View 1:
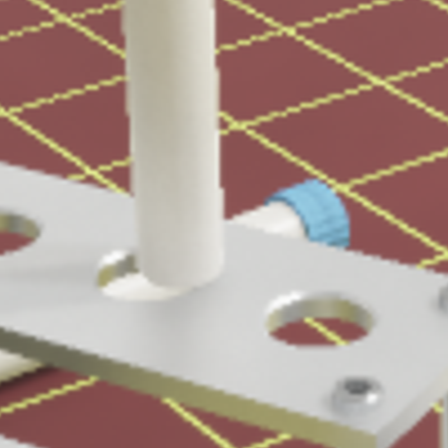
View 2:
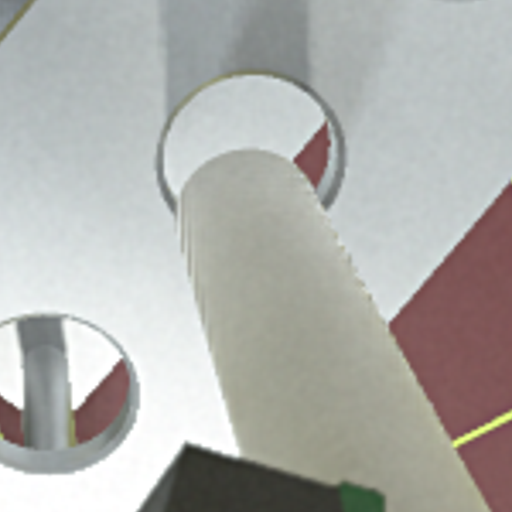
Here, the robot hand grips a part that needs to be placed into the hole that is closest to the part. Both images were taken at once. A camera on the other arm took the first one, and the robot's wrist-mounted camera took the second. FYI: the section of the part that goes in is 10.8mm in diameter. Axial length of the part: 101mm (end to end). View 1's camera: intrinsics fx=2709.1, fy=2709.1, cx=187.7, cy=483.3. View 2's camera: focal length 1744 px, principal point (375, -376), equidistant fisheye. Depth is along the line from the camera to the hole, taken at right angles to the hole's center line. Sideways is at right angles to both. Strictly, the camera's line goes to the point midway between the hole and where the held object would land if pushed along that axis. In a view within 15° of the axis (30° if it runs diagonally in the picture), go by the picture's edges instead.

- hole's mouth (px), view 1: (148, 273)
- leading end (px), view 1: (180, 270)
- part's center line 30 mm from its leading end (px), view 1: (170, 48)
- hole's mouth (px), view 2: (251, 161)
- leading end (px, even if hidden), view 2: (245, 212)
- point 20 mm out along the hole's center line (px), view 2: (293, 254)
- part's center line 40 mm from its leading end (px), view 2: (342, 450)
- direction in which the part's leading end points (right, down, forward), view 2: [-0.20, 0.00, 0.98]
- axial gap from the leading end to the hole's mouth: 0.2 mm
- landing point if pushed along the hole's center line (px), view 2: (245, 211)
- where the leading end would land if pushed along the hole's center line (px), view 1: (180, 271)
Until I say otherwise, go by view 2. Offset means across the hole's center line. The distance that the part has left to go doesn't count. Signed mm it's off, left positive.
1.9 mm
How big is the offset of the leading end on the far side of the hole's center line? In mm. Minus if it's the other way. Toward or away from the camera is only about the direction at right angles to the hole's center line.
3.6
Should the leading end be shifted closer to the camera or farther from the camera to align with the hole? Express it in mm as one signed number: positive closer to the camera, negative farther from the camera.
3.6
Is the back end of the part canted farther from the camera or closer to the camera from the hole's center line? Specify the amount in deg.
0 deg
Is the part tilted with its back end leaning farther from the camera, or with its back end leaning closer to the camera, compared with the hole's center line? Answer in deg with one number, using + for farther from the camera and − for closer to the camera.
0
